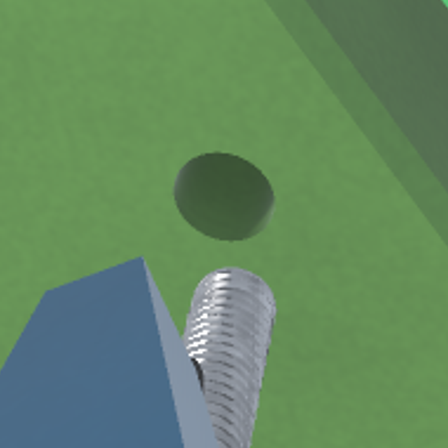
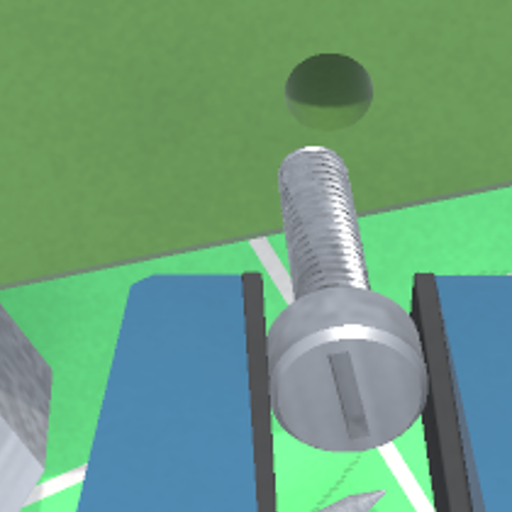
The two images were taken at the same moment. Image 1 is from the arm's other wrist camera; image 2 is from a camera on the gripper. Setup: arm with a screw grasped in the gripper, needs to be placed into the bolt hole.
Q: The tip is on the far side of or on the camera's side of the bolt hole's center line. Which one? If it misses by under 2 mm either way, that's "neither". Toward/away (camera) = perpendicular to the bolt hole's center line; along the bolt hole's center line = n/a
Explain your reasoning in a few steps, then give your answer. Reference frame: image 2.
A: Image 2: tip at [312, 173], bolt hole at [328, 92]
Image 1: tip at [235, 301], bolt hole at [223, 197]
Let g be the gap along the axis, d the offset away from image 2's camera, and s the offset to the right in image 2
s ≈ -2.1 mm
In image 2 it looks 5.3 mm out along the axis: 0.49 g + 0.87 d + 0.01 s = 5.3
In image 1 it looks 5.3 mm out along the axis: 0.61 g - 0.58 d - 0.54 s = 5.3
Solving: g = 8.2 mm, d = 1.5 mm
So: neither
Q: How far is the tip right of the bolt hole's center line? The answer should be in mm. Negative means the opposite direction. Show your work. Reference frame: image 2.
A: Tip at [312, 173], bolt hole at [328, 92]
Gap along the axis ≈ 8.3 mm
Pushed straight in, it lands at [303, 113]
Its miss has a component of 28.2 px left
Scale that way ≈ 13.58 px/mm
Offset = 28.2 / 13.58 = 2.1 mm
So: -2.1
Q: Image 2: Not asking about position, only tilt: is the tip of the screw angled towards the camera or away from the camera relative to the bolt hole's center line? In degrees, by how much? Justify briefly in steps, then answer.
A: If it were straight, the screw would be seen about 32° from end-on
It's seen about 35° from end-on
Its rear end leans 35 - 32 = 3° away from the camera, so its tip points towards the camera
So: 3 deg towards
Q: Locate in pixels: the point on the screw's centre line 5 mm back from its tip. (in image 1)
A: [222, 356]
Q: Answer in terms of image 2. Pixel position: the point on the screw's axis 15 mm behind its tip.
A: [335, 313]
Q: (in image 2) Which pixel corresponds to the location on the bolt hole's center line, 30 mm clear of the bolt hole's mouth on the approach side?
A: [372, 344]
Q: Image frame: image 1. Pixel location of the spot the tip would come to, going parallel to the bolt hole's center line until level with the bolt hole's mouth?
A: [260, 215]
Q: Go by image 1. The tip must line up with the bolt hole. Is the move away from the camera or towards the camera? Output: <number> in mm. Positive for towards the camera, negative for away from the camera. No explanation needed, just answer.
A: +0.4
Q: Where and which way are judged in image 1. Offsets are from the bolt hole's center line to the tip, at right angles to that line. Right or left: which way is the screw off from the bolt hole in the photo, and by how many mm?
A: Right, 2.5 mm
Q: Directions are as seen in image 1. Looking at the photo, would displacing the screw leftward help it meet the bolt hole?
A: Yes
